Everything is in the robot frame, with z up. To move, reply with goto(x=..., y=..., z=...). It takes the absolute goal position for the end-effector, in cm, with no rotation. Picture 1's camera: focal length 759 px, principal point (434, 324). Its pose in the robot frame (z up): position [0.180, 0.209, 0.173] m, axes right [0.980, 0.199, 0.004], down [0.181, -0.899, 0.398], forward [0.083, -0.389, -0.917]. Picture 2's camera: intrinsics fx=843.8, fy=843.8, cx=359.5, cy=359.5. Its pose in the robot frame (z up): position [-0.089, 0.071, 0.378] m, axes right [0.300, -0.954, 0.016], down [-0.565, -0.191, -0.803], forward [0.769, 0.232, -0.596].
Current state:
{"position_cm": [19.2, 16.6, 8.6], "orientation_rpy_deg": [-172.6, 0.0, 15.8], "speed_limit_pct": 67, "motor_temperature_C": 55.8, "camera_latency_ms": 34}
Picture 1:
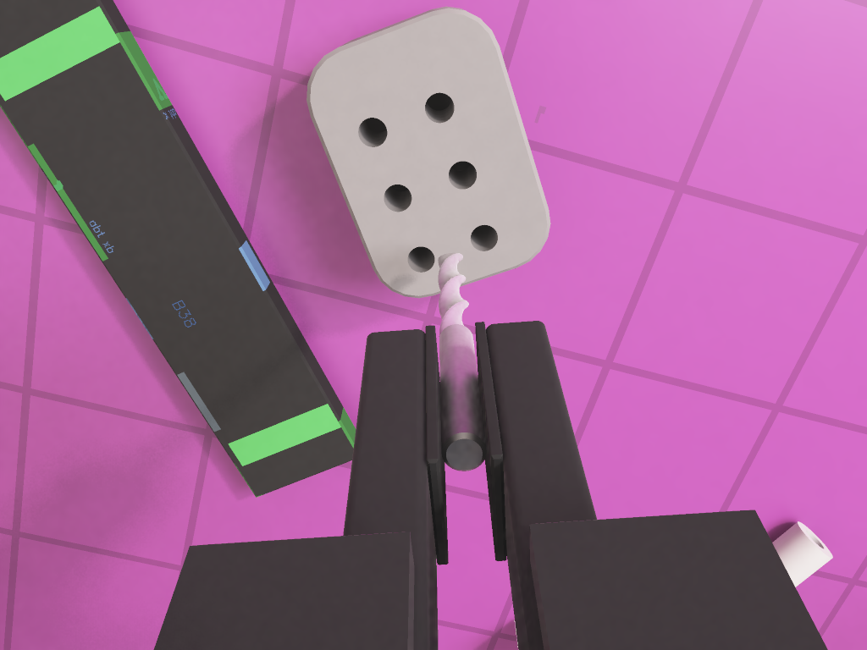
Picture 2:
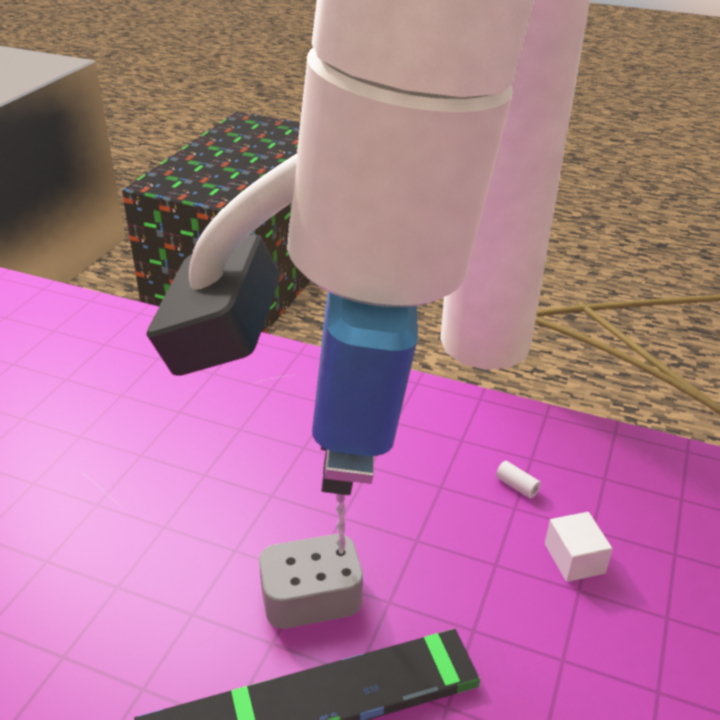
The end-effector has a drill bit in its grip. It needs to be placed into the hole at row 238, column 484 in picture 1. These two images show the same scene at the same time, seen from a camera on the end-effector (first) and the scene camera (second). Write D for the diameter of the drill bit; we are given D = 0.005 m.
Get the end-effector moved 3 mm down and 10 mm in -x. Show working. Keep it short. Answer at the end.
Now at [19.2, 16.6, 8.6]
Move by [-1.0, 0.0, -0.3]
x: 19.2 - 1.0 = 18.2
y: 16.6 + 0.0 = 16.6
z: 8.6 - 0.3 = 8.3
So: goto(x=18.2, y=16.6, z=8.3)
